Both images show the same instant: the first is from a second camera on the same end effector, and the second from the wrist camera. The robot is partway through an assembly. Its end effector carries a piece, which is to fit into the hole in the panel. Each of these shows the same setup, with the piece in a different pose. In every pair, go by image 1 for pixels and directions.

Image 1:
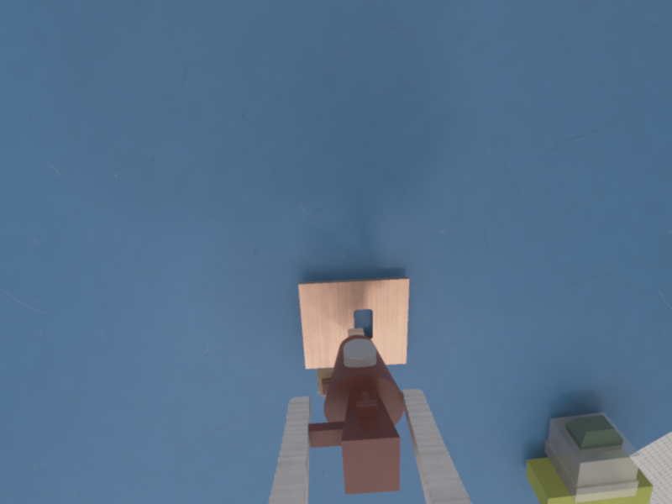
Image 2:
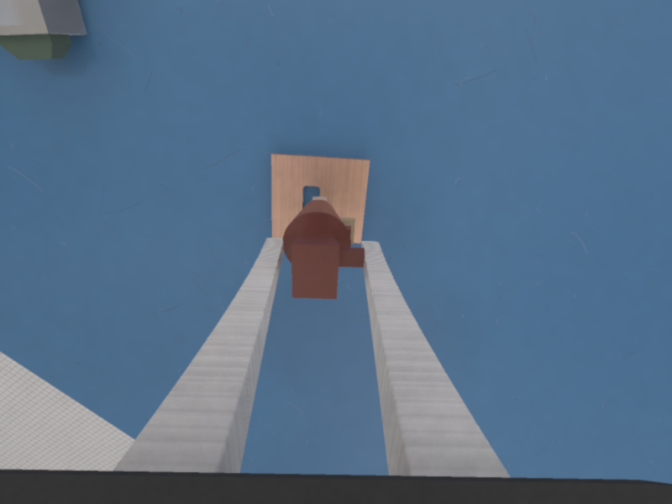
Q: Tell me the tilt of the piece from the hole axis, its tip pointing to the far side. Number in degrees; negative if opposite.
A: 0
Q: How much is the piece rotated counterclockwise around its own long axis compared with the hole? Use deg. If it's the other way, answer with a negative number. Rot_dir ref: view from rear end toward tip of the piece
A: 1
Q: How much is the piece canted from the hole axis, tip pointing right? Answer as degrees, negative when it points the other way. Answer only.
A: 0
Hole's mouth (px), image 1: (363, 324)
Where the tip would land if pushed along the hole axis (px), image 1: (353, 325)

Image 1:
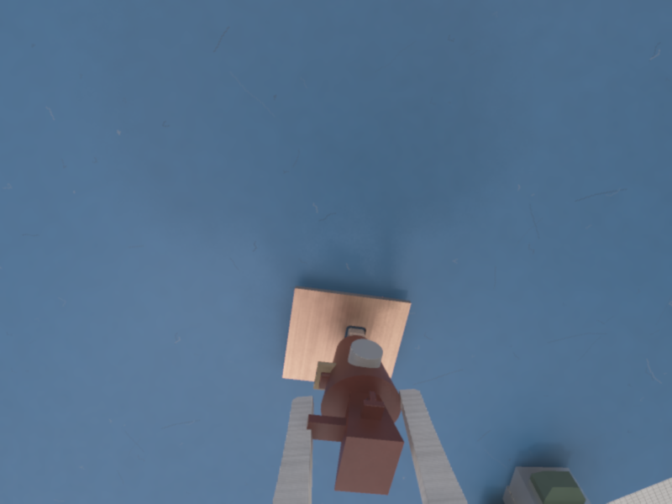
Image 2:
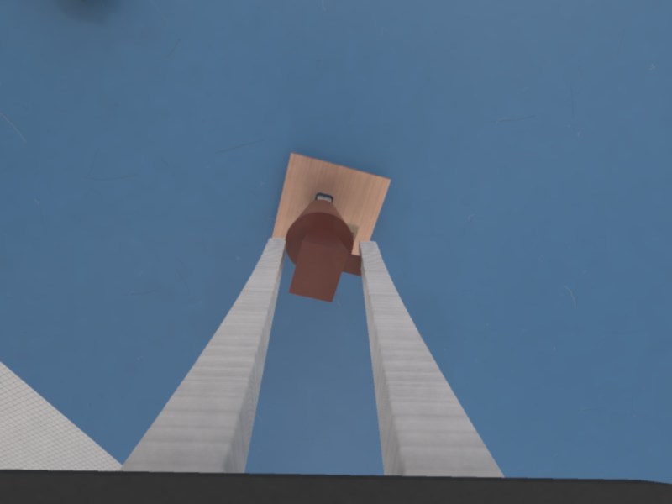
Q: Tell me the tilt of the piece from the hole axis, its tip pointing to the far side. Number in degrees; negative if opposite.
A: 0
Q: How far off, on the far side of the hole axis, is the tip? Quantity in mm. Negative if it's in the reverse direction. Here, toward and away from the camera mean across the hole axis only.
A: 0
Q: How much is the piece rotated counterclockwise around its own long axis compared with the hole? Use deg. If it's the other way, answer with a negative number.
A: 0
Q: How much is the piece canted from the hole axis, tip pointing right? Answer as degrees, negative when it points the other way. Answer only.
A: 0
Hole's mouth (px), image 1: (353, 342)
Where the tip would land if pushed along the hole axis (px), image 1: (353, 341)

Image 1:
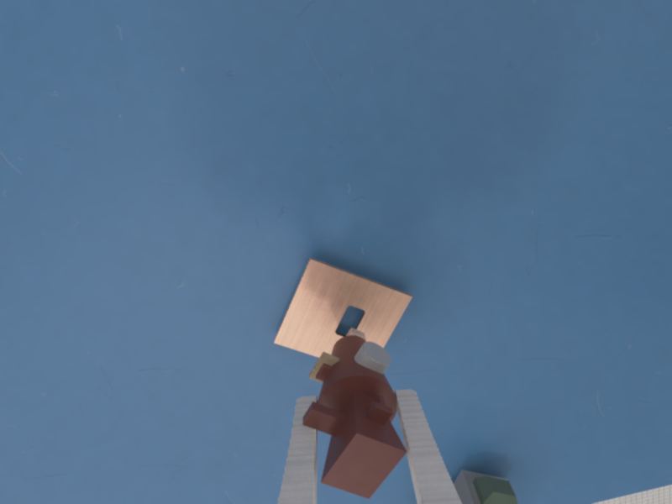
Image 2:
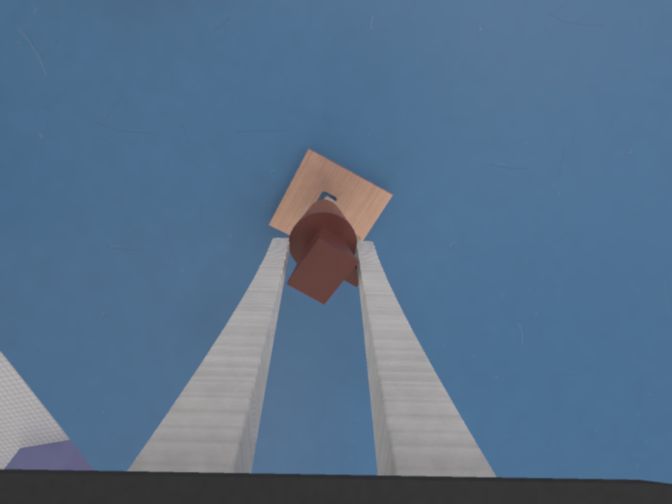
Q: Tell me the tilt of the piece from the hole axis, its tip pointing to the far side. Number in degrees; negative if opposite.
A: 0
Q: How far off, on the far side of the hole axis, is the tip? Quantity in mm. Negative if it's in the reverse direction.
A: 3
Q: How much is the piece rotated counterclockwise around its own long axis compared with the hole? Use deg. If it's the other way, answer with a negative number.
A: -5
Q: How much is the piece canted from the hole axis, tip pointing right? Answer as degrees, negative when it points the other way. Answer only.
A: 0
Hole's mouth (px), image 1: (349, 322)
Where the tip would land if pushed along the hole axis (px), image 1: (348, 327)

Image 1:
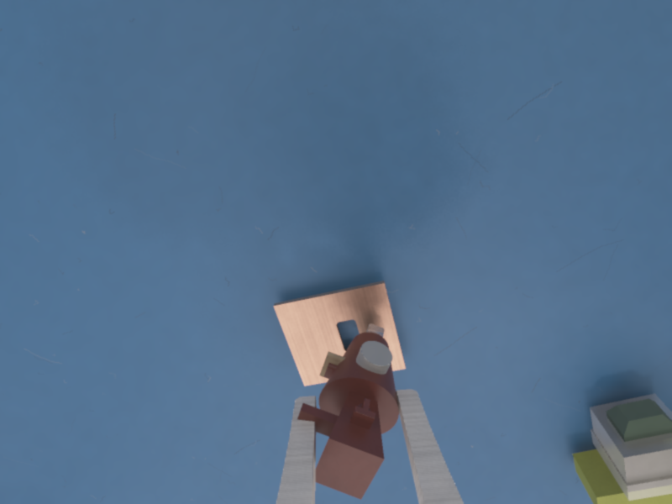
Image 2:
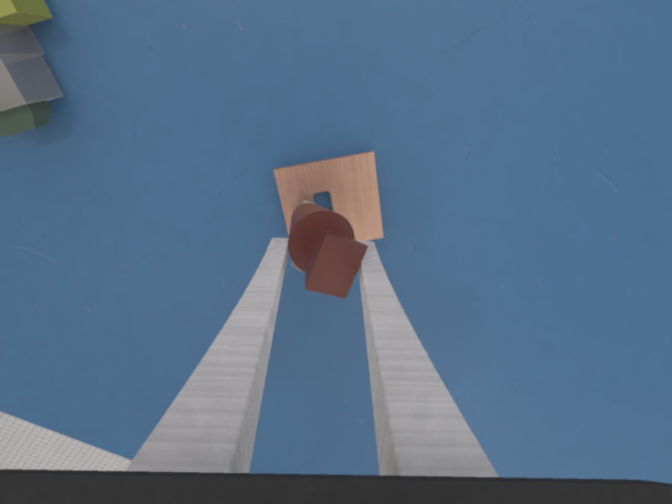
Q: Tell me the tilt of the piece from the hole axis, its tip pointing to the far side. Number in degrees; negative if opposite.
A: -3
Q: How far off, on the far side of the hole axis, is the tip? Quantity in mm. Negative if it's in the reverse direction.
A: -2
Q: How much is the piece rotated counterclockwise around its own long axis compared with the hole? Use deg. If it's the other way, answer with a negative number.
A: -31
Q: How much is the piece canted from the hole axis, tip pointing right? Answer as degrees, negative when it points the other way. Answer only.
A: 9
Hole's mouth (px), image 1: (349, 336)
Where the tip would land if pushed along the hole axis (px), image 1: (371, 331)

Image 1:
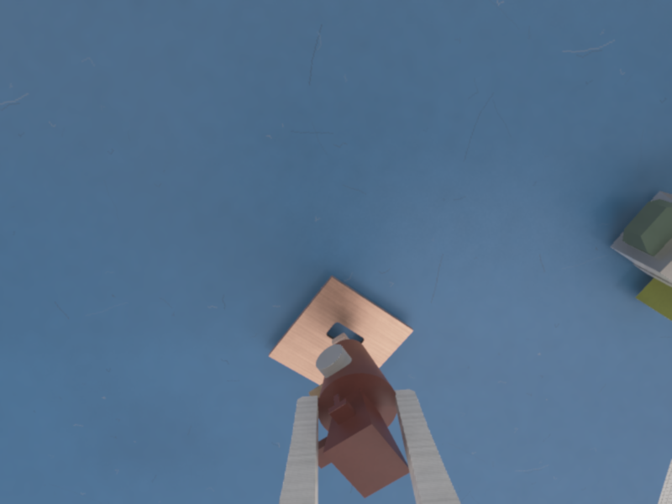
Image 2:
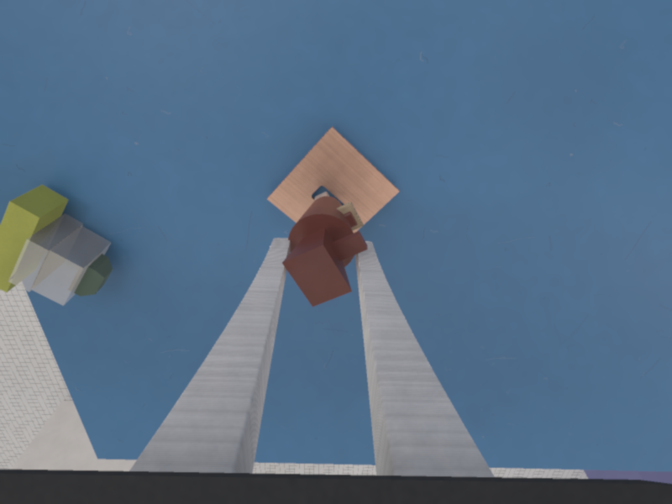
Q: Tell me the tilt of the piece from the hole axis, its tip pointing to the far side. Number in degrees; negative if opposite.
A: 2
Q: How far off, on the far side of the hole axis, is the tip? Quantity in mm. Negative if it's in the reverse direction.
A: 0
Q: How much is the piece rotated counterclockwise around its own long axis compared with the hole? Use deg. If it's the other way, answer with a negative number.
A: -19
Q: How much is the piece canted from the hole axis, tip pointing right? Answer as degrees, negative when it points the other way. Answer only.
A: -2
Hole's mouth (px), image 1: (345, 336)
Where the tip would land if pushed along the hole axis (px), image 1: (345, 337)
